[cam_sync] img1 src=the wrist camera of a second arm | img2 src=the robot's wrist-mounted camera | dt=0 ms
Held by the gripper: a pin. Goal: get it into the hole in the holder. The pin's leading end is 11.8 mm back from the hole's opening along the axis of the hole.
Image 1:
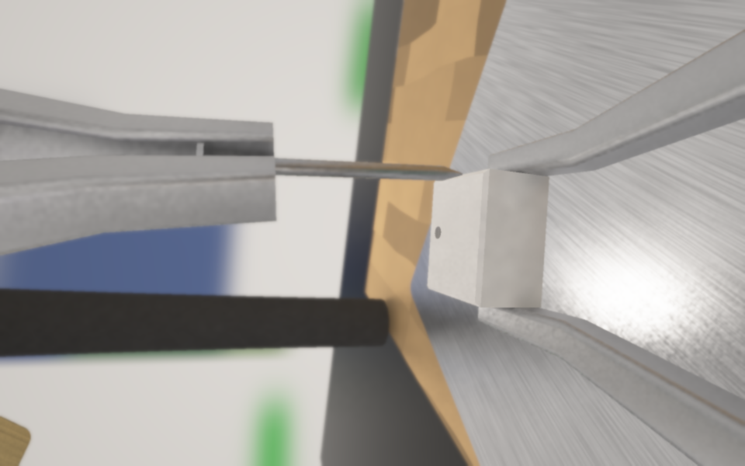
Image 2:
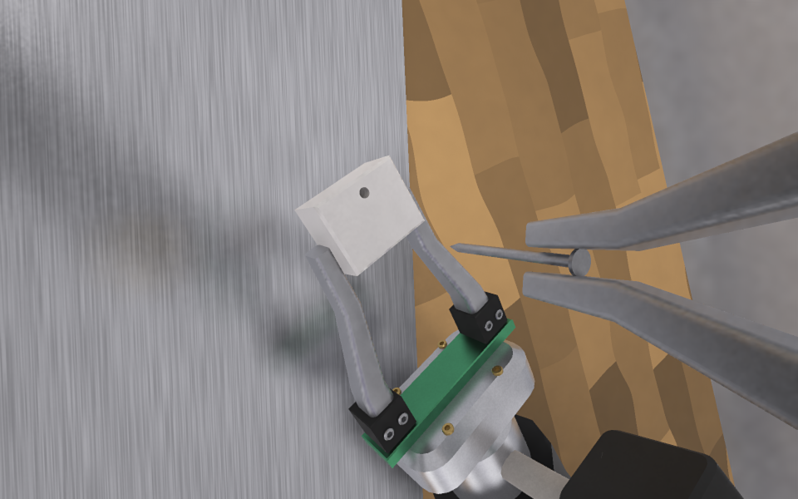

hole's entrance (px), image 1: (437, 232)
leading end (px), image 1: (462, 174)
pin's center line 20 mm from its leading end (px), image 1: (373, 170)
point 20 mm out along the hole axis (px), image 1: (374, 228)
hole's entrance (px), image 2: (364, 192)
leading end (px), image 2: (450, 246)
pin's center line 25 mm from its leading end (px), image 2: (502, 252)
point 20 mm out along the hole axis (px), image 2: (396, 186)
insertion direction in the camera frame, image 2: [-0.53, -0.02, 0.85]
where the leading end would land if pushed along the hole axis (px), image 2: (430, 245)
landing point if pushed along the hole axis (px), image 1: (508, 179)
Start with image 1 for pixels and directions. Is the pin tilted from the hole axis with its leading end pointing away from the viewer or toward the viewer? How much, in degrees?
1° away
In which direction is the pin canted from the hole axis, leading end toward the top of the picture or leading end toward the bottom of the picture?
up
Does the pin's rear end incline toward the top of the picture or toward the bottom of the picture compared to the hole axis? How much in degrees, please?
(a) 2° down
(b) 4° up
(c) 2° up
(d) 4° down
d
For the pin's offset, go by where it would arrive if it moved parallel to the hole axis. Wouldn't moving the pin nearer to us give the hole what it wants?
No
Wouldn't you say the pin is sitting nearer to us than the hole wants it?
Yes
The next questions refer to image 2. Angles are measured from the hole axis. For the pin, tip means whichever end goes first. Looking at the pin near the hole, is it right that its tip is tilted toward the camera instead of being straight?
No
